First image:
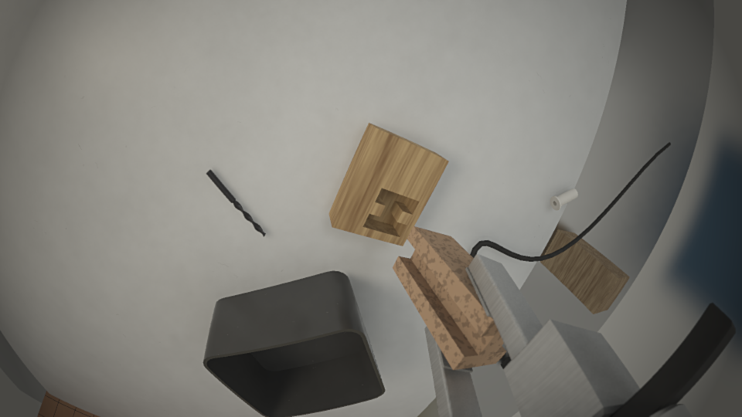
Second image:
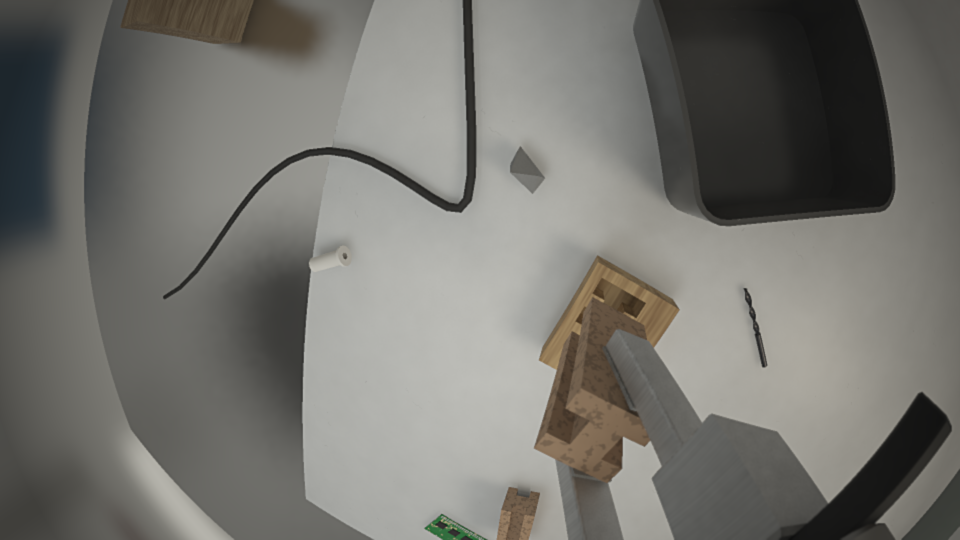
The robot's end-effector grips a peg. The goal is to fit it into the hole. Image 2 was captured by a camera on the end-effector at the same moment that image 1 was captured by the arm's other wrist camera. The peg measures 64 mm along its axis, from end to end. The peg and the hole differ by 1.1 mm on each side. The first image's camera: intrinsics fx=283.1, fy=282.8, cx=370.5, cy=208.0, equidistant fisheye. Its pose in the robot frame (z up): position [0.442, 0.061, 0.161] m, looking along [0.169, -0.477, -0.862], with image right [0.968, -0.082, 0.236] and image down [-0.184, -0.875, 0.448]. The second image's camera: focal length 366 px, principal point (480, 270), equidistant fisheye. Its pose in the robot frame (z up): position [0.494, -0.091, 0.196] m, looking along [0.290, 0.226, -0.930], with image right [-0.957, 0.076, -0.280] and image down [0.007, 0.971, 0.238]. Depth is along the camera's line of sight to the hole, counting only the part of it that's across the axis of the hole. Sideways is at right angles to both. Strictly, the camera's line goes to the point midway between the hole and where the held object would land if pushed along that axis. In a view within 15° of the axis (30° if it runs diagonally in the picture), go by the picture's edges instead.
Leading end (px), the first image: (422, 251)
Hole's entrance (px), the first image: (391, 214)
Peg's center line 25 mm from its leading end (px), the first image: (445, 281)
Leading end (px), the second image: (603, 335)
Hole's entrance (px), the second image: (610, 312)
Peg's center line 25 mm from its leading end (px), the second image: (601, 366)
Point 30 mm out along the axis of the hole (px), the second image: (614, 336)
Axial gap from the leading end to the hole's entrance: 37.0 mm
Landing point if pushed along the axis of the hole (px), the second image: (600, 305)
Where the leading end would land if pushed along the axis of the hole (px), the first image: (399, 217)
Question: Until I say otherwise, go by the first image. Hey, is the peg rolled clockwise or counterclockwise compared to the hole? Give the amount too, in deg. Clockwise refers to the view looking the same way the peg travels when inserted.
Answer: 1 deg counterclockwise
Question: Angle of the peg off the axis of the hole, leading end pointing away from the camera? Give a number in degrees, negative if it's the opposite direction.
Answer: +1
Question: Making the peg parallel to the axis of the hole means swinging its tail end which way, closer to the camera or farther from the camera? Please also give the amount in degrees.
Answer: 1 deg farther
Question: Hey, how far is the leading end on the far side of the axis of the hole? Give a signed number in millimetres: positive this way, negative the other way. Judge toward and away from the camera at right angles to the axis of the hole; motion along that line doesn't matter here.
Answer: +5.6
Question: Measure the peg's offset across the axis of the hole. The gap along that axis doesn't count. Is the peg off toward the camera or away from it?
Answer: away
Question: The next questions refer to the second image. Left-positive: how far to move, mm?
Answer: -4.5 mm
